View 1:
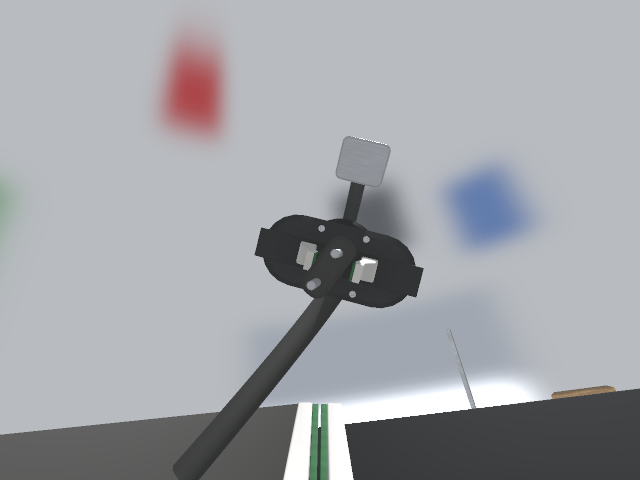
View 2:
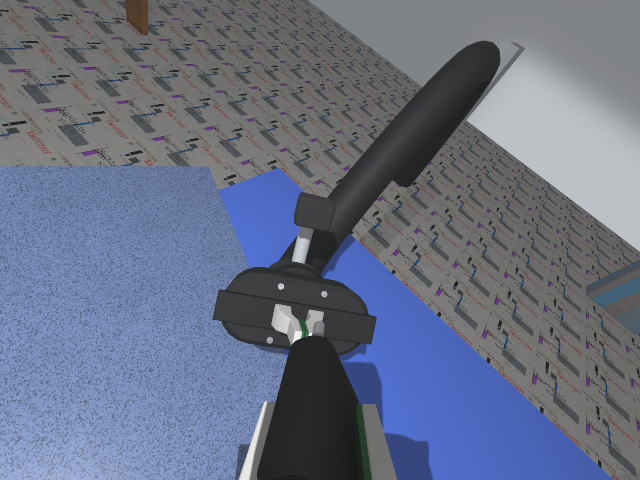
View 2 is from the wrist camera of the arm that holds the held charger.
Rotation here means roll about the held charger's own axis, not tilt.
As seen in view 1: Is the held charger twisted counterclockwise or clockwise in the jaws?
Clockwise
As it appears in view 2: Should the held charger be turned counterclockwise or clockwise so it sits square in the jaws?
Clockwise
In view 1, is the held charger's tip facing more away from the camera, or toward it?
Toward
